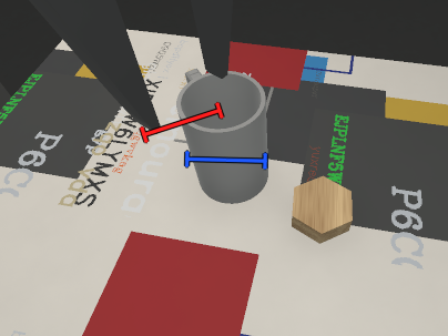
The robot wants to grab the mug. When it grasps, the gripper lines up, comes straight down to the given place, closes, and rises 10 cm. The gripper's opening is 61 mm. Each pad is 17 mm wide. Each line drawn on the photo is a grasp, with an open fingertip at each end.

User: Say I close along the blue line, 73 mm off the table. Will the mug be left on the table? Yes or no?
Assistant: Yes
